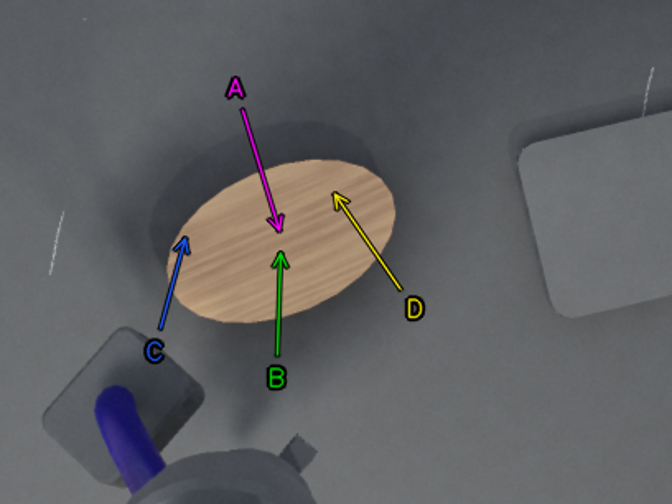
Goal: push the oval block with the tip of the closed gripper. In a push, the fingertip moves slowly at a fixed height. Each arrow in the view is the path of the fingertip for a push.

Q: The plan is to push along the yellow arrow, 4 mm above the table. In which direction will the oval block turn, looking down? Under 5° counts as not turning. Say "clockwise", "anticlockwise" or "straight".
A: anticlockwise

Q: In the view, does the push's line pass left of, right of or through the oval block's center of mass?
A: Right of it

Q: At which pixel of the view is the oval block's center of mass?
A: (281, 241)

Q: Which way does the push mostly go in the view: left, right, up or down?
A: up

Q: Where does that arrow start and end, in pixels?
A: From (400, 289) to (335, 194)
